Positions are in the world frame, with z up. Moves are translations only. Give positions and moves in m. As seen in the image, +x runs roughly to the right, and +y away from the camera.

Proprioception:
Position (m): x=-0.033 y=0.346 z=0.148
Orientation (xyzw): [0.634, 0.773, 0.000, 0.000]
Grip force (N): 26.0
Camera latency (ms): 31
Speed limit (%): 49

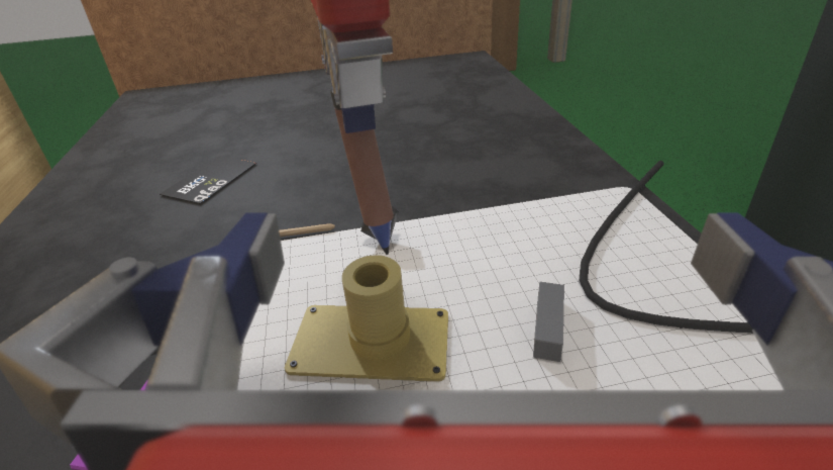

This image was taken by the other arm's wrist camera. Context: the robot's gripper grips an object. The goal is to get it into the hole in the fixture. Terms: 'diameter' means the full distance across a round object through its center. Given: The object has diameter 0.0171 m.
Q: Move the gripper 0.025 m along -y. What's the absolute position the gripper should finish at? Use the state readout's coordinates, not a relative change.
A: x=-0.033 y=0.321 z=0.148
